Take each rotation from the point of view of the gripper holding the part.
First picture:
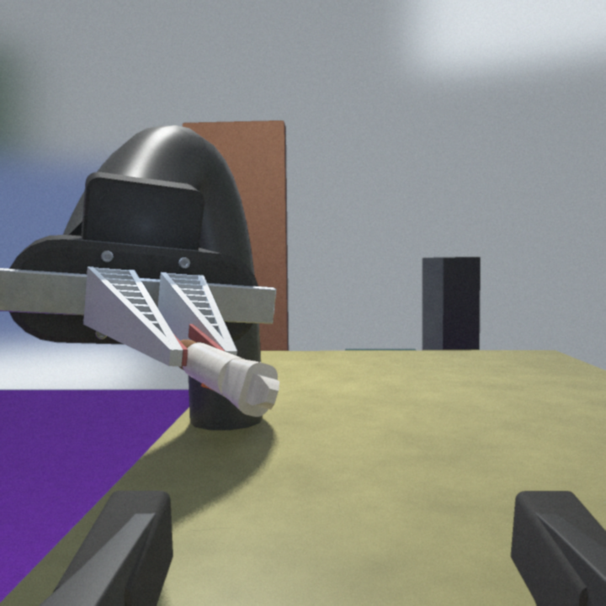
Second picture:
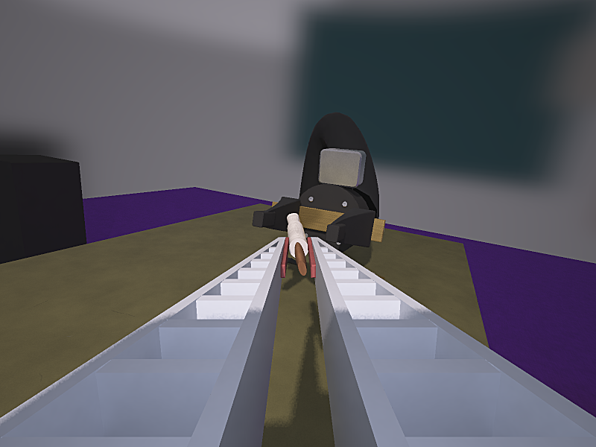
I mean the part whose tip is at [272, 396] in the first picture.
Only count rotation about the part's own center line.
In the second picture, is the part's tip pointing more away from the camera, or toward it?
Away
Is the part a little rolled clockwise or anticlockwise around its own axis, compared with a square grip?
Anticlockwise
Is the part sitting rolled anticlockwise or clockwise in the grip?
Anticlockwise
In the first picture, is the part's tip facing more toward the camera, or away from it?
Toward
